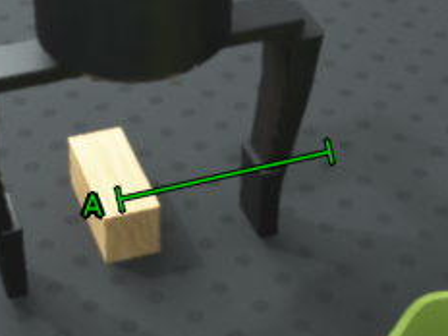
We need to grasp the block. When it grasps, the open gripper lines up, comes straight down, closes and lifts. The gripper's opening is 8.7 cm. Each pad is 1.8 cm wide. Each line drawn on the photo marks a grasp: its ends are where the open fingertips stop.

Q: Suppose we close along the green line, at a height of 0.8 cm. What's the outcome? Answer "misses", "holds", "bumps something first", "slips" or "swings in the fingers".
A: bumps something first
